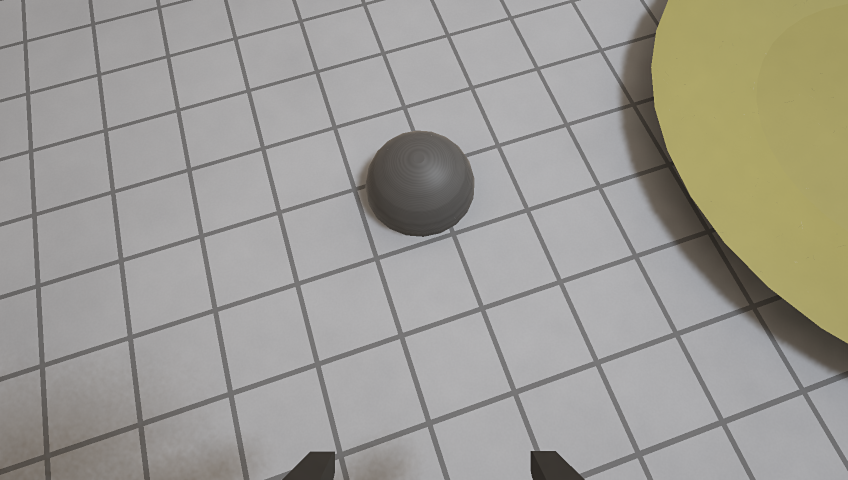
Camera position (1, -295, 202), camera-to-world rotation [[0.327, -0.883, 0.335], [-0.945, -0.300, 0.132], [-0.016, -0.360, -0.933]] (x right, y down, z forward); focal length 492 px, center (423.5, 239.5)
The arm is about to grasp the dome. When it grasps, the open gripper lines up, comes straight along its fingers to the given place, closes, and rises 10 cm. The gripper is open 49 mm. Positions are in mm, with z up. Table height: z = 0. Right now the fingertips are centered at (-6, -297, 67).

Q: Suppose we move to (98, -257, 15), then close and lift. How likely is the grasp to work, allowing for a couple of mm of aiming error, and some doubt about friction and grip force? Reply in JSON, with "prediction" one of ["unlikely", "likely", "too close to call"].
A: {"prediction": "too close to call"}
